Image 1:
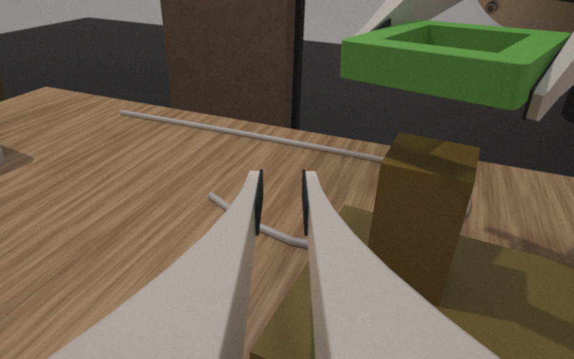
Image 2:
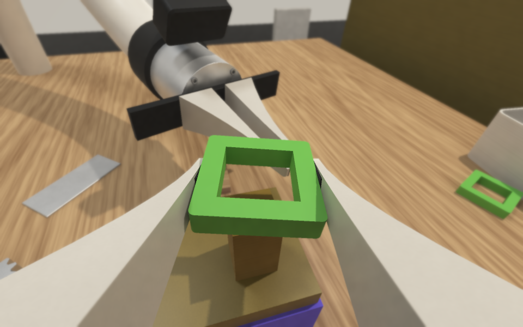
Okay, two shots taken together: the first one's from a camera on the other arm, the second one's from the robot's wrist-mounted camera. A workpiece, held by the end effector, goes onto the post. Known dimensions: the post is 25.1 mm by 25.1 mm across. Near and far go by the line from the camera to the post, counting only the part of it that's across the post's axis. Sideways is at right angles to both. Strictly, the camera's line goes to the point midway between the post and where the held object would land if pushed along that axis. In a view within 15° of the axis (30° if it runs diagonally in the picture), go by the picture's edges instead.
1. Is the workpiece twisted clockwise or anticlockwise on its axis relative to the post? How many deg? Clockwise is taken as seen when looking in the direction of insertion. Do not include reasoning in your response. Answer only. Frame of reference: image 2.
clockwise, 16°

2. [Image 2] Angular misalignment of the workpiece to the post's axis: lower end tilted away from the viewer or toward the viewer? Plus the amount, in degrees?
toward, 1°

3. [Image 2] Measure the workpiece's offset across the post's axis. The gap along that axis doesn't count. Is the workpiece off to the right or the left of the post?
It's off to the right.

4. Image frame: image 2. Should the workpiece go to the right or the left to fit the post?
It should go to the left.

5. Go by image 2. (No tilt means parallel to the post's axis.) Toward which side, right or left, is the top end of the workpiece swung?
right

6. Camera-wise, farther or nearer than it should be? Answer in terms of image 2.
Nearer

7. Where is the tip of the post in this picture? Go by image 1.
(432, 154)

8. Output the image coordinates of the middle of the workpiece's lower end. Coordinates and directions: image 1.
(451, 73)

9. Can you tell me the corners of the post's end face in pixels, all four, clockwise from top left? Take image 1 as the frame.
(399, 132), (479, 147), (474, 183), (380, 162)

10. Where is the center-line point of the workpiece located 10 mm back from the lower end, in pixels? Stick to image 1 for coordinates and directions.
(457, 36)

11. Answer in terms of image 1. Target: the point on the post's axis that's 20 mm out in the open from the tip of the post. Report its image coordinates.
(447, 89)

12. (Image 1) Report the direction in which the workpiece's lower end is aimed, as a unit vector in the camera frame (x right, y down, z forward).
[0.02, 0.88, 0.48]

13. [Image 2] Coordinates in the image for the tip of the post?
(252, 210)

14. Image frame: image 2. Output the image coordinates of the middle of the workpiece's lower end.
(257, 188)

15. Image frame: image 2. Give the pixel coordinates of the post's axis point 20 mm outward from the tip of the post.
(253, 182)

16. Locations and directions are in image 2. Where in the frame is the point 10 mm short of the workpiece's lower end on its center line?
(259, 171)

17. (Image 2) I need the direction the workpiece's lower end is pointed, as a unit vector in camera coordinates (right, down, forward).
[-0.08, 0.77, 0.64]

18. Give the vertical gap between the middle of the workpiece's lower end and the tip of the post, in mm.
22.7 mm

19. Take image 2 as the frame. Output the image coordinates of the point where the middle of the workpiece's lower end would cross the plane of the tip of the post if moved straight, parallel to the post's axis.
(256, 221)

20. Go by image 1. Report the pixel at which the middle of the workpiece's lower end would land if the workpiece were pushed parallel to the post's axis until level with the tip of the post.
(435, 145)
